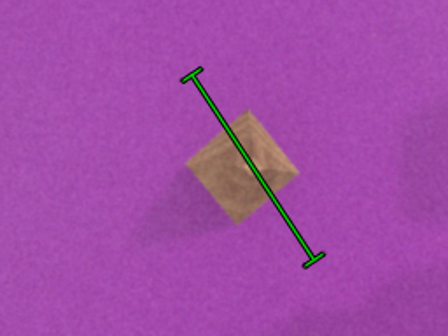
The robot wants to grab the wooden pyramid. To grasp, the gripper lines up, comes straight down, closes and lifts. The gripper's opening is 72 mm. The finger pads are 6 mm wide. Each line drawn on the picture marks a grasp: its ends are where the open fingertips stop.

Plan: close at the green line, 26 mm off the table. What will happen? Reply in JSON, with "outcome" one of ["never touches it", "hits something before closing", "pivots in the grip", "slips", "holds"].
{"outcome": "holds"}
